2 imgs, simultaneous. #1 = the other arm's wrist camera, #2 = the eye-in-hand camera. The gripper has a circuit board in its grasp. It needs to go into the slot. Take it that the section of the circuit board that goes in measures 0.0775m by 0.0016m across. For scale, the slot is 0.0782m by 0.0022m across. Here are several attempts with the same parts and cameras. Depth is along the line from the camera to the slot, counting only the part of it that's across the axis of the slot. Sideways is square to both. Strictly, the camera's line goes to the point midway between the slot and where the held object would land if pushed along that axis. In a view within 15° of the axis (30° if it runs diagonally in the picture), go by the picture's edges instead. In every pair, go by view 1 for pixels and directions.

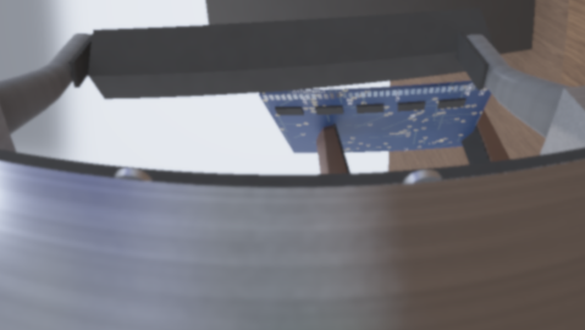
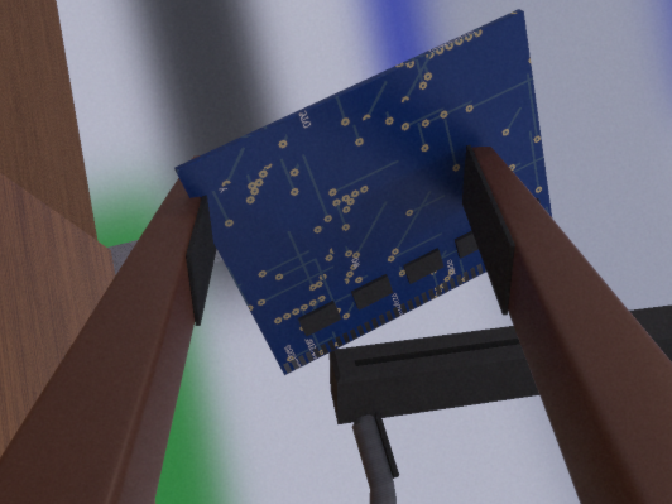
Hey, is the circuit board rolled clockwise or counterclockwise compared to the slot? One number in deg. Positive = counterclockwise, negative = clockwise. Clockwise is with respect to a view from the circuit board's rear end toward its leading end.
11
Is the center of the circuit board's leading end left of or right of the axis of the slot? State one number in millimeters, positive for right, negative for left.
17.1
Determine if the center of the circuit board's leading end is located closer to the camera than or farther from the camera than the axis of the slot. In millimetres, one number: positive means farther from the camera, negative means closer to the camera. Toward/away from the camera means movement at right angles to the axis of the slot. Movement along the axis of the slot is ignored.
13.3

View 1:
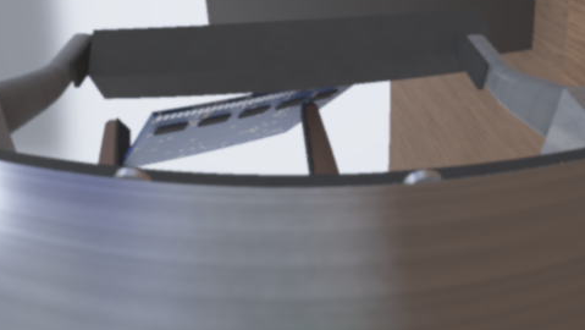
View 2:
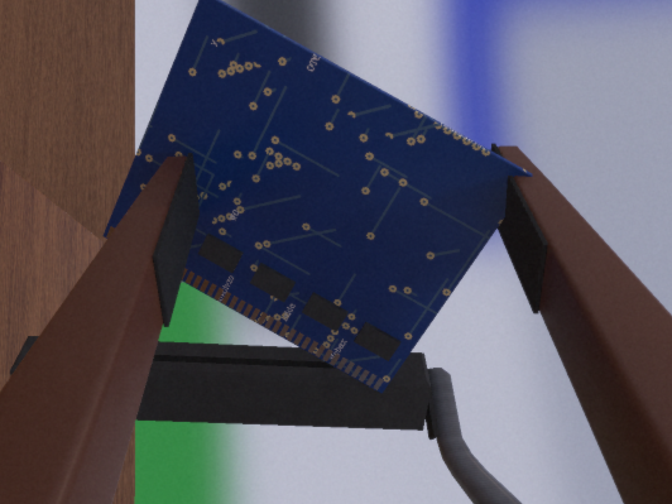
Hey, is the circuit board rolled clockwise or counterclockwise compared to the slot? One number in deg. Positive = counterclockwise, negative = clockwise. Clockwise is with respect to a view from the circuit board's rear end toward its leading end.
-15
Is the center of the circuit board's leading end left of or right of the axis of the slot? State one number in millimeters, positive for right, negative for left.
-9.6
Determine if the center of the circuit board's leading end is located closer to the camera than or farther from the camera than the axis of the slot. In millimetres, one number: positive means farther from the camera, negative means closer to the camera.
-3.0
